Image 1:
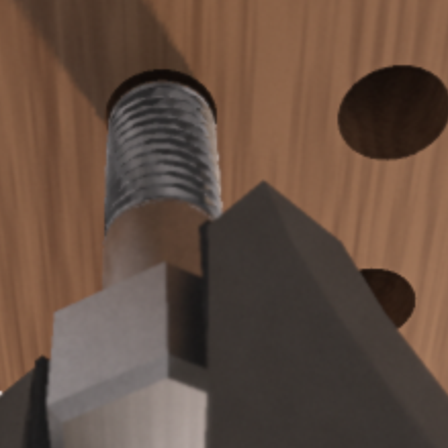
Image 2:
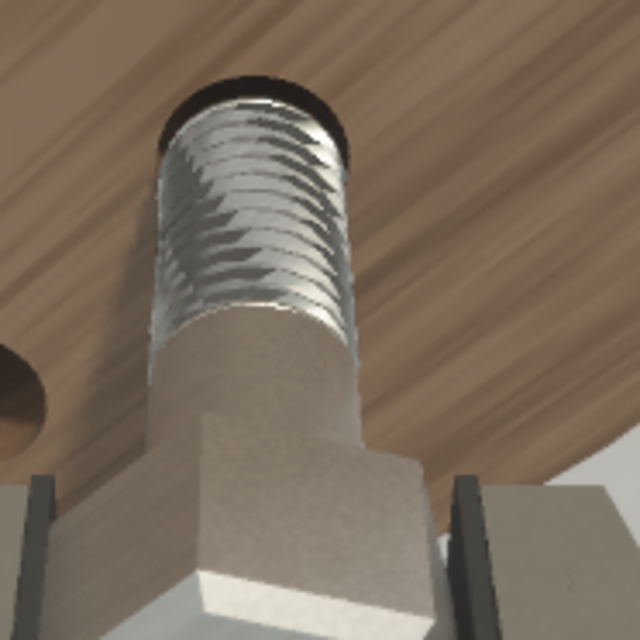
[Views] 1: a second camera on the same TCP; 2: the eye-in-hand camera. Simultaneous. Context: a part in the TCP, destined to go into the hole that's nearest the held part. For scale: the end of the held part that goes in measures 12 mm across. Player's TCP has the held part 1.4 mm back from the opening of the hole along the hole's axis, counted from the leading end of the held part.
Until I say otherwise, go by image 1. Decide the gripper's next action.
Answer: It's lined up and straight, so guide it straight in.
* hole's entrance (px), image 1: x=161, y=118
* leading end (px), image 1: x=161, y=124
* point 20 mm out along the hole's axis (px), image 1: x=163, y=229
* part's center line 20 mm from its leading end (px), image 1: x=163, y=237
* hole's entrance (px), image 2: x=253, y=161
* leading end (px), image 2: x=251, y=174
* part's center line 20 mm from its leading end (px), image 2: x=253, y=368
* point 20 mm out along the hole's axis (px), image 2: x=255, y=351
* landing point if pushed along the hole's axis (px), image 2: x=251, y=162
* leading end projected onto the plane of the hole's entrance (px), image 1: x=161, y=117
